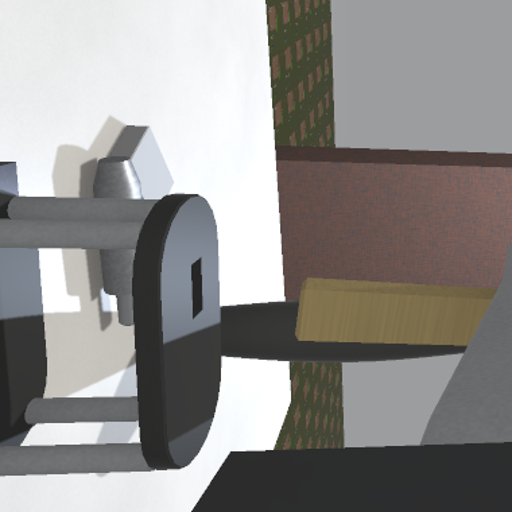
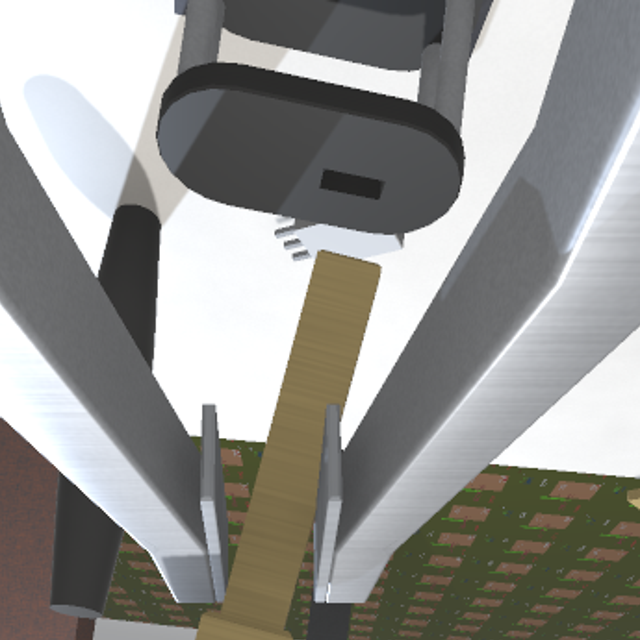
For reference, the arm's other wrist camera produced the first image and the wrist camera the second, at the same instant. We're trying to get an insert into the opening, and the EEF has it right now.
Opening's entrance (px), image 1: (197, 287)
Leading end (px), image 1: (298, 308)
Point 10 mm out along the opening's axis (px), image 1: (249, 288)
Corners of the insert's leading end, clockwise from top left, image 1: (302, 283), (296, 326), (295, 334), (300, 290)
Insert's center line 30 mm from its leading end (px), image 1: (454, 315)
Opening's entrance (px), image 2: (352, 184)
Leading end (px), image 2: (350, 261)
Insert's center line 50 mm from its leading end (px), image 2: (271, 552)
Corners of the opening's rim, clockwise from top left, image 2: (324, 168), (385, 181), (379, 200), (319, 188)
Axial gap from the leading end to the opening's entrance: 22.0 mm
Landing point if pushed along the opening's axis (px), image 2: (365, 141)
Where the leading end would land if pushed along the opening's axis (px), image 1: (174, 308)
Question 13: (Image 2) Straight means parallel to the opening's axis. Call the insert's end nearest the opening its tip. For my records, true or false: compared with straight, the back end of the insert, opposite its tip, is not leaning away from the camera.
False
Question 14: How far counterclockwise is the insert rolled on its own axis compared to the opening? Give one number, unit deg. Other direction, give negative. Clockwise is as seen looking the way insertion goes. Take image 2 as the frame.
7
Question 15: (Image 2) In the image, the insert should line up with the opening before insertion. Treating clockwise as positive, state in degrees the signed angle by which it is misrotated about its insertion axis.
-7°
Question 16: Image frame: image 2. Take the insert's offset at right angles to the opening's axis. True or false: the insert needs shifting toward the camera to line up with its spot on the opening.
False
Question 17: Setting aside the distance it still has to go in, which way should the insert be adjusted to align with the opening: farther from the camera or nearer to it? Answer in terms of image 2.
Farther
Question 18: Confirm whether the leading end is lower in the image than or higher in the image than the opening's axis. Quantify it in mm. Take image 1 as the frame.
Lower, 3.9 mm
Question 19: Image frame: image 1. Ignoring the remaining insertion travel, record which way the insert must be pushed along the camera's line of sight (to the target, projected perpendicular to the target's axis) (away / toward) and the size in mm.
Away, 9.5 mm
